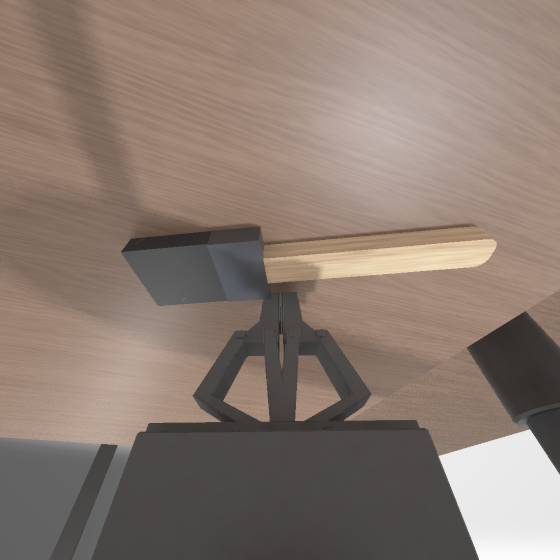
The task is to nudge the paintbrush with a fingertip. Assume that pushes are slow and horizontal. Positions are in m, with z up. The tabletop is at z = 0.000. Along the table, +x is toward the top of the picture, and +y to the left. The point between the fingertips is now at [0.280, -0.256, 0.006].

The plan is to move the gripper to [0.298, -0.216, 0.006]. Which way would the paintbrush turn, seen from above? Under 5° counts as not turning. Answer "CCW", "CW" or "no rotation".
CW

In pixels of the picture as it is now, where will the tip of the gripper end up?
[213, 279]

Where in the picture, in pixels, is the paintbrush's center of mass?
[275, 264]
